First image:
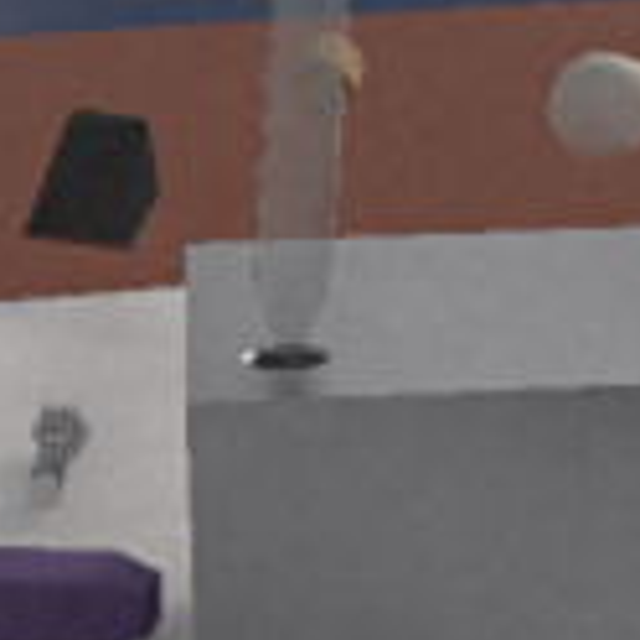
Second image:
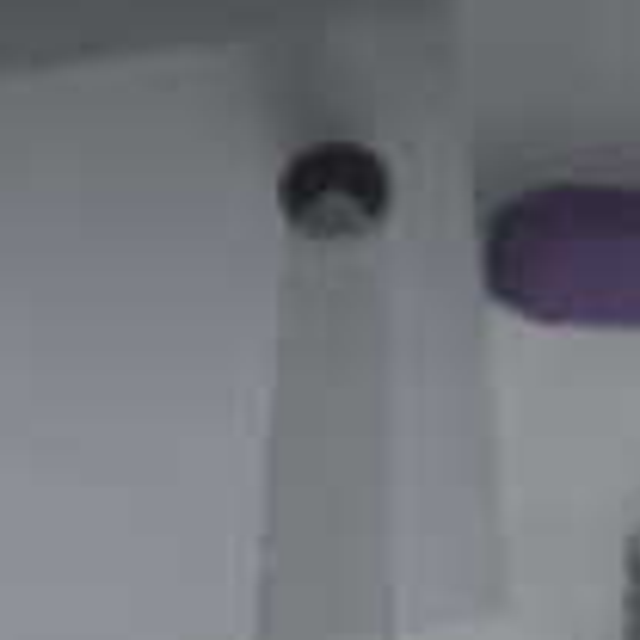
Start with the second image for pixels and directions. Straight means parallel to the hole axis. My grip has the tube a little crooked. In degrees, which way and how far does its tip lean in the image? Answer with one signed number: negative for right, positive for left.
-5°
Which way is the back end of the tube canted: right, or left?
It's canted left.
